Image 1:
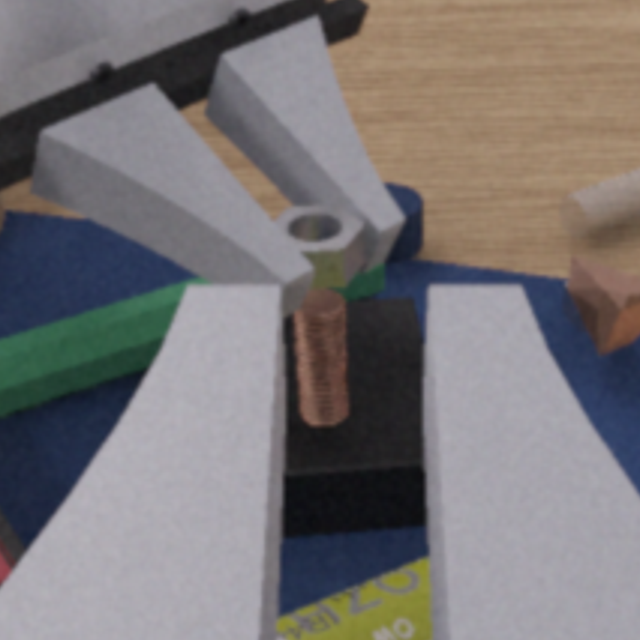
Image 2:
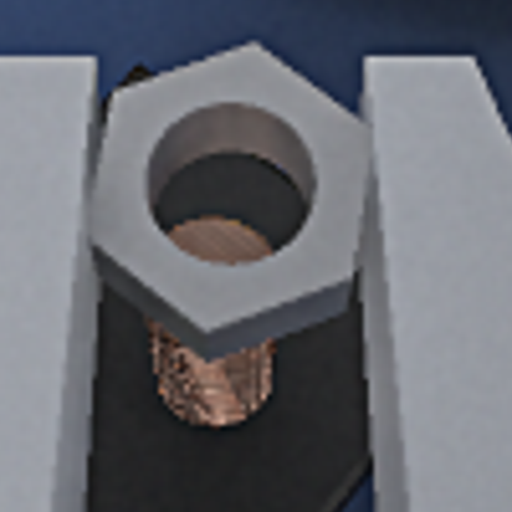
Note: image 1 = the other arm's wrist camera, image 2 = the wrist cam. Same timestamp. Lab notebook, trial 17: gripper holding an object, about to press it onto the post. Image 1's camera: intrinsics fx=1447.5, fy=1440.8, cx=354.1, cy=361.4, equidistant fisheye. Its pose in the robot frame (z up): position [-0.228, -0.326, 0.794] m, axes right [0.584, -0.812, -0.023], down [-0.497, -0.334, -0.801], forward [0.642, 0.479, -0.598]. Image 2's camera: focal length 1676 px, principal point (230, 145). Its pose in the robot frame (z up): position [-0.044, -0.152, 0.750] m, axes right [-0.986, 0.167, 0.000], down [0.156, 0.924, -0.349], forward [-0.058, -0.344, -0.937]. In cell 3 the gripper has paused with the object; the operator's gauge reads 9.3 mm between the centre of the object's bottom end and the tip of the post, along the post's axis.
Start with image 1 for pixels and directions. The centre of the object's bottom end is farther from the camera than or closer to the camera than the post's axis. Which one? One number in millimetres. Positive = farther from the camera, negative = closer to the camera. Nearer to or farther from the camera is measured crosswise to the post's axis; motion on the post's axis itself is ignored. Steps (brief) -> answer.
Image 1: lower end at (316, 266), post at (319, 301)
Image 2: lower end at (230, 225), post at (211, 282)
Let g be the gap along the axis, d the offset away from image 1's camera, and s the offset to the right in image 1
s ≈ -0.2 mm
In image 1 it looks 6.7 mm out along the axis: 0.83 g + 0.56 d = 6.7
In image 2 it looks 3.6 mm out along the axis: 0.27 g - 0.69 d + 0.67 s = 3.6
Solving: g = 9.3 mm, d = -1.8 mm
Final answer: -1.8

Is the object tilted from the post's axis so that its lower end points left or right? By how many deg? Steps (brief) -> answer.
Lower end at (316, 266)
10 mm back along its center line: (314, 220)
If it were straight, that would be at (314, 220)
The difference has a component of 0.0 px right
At about 5.45 px/mm, that's 0.0 / 5.45 = 0.0 mm
Its top leans asin(0.0 / 10) = 0° that way
Final answer: 0°

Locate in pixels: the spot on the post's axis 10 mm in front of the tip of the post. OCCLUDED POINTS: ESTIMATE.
(317, 258)

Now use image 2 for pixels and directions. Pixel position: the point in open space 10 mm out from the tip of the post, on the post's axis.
(210, 239)

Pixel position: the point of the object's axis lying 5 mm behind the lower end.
(230, 201)

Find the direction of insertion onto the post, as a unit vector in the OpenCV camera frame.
[0.00, 0.35, 0.94]

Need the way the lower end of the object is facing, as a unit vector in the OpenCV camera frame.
[0.00, 0.35, 0.94]

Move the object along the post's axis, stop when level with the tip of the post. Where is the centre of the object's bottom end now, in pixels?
(230, 266)

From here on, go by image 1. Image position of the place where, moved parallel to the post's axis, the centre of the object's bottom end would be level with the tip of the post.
(318, 306)
